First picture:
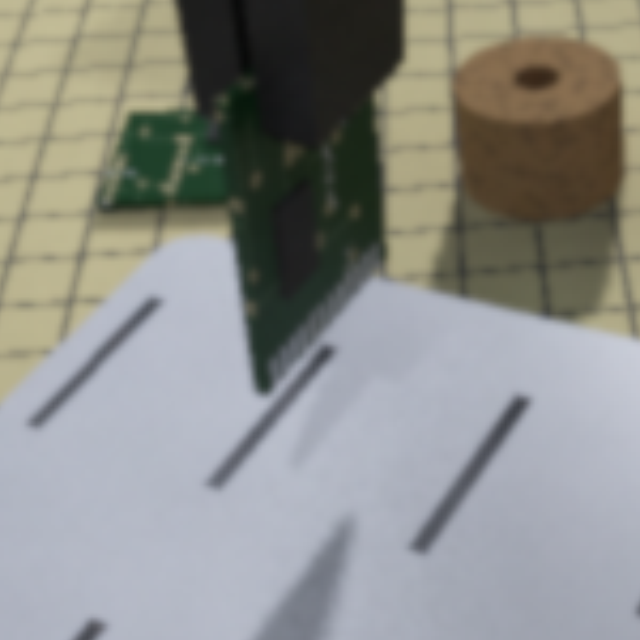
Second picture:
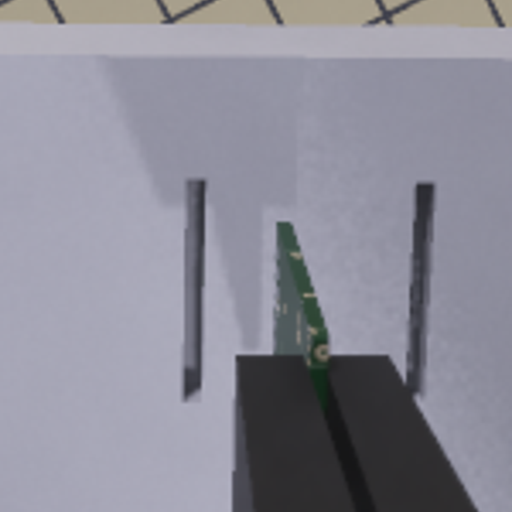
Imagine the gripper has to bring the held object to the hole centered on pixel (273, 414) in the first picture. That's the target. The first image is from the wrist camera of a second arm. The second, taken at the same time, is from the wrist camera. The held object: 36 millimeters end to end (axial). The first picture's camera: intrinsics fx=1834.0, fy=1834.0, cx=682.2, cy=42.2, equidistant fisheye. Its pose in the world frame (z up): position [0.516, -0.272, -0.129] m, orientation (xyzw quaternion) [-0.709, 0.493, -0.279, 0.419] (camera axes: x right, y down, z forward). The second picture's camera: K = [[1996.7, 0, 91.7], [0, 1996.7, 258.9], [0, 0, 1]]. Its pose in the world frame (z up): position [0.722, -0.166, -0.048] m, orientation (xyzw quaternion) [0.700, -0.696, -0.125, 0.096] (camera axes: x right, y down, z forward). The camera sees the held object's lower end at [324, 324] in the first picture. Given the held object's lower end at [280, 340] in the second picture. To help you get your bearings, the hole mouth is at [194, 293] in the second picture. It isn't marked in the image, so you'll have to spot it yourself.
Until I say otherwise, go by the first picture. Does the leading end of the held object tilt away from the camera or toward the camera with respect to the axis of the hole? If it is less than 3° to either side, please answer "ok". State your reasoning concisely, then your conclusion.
If it were straight, the held object would be seen about 53° from end-on
It's seen about 52° from end-on
Its back end leans 53 - 52 = 1° toward the camera, so its leading end points away from the camera
So: ok
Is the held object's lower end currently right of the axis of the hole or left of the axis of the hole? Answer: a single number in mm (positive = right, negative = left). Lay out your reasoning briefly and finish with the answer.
Leading end at [324, 324], hole at [273, 414]
Gap along the axis ≈ 15.9 mm
Pushed straight in, it lands at [342, 432]
Its miss has a component of 64.2 px right
Scale that way ≈ 8.58 px/mm
Offset = 64.2 / 8.58 = 7.5 mm
So: 7.5
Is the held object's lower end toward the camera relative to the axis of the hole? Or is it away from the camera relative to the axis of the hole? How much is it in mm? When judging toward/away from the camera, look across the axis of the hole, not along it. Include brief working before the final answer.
The first picture: leading end at [324, 324], hole at [273, 414]
The second picture: leading end at [280, 340], hole at [194, 293]
Let g be the gap along the axis, d the offset away from the first picture's camera, and s the offset to the right in the first picture
s ≈ 7.5 mm
In the first picture it looks 8.7 mm out along the axis: 0.77 g + 0.64 d - 0.01 s = 8.7
In the second picture it looks 5.2 mm out along the axis: 0.32 g - 0.77 d - 0.54 s = 5.2
Solving: g = 15.9 mm, d = -5.4 mm
So: 5.4 mm toward
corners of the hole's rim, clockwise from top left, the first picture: [323, 343], [339, 348], [220, 490], [203, 485]
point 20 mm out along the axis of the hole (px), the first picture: [247, 277]
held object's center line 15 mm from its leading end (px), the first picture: [312, 212]
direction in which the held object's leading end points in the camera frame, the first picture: [-0.02, 0.87, 0.50]
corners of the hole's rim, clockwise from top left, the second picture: [185, 179], [205, 179], [201, 403], [182, 403]
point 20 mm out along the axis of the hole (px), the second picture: [195, 354]
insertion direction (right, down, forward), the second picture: [0.04, -0.31, 0.95]
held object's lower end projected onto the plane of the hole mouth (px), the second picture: [273, 292]
